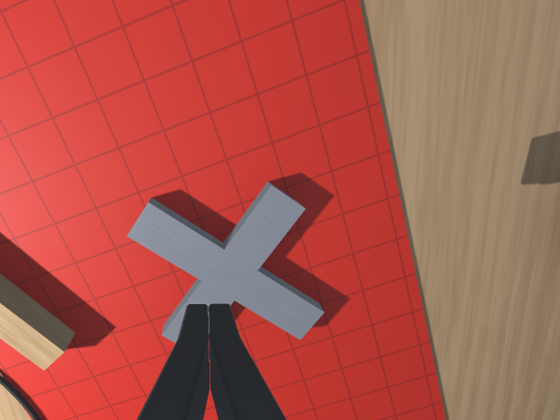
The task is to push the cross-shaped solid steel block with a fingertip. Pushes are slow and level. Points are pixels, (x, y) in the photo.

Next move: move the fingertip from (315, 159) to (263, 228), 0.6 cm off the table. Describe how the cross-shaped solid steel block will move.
It slides along with almost no turn.
